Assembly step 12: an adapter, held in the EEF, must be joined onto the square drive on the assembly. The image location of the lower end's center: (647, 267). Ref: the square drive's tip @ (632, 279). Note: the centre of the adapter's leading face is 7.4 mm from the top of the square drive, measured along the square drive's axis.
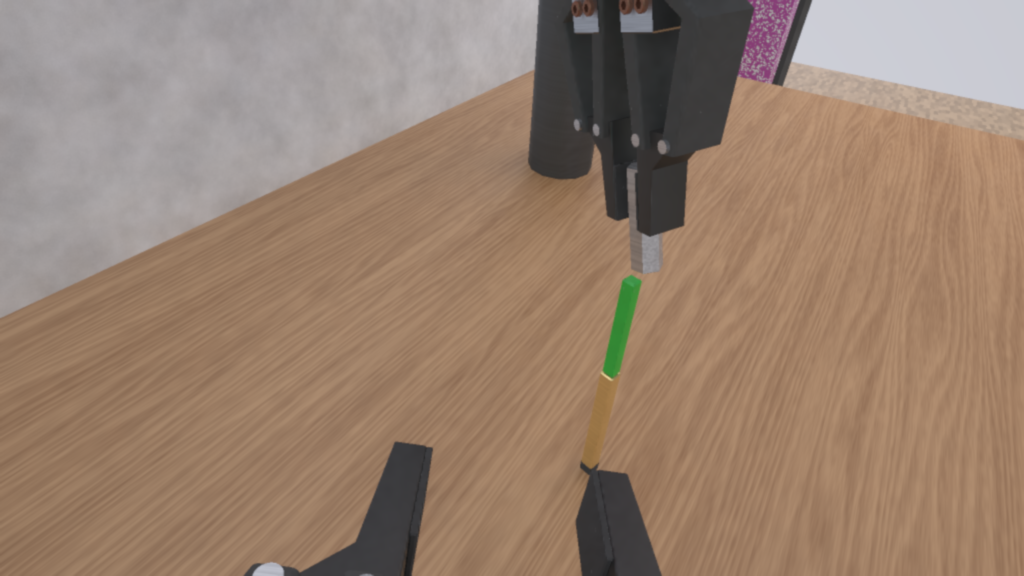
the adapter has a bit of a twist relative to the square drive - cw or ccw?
cw

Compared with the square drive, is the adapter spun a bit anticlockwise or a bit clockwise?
clockwise

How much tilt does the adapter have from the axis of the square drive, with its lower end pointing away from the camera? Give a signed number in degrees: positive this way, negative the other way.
-7.2

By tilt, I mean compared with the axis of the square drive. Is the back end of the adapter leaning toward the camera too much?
No

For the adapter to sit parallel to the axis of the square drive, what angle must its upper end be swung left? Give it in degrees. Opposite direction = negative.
-13.5

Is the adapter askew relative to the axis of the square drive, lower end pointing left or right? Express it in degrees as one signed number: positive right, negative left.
13.5

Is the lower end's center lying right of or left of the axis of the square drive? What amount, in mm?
Right, 4.7 mm

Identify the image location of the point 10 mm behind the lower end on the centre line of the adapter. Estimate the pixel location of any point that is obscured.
(646, 245)

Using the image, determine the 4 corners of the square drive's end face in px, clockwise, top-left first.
(624, 278), (631, 273), (641, 279), (633, 284)

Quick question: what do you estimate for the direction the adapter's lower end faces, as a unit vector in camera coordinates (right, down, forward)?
[0.13, 0.88, 0.45]

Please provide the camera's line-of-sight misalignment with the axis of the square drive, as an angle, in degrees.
54.6°

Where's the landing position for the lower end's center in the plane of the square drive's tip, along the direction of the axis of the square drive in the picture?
(643, 281)

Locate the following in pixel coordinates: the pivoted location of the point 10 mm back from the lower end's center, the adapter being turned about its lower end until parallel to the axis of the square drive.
(651, 247)

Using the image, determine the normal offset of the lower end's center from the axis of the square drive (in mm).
4.7 mm
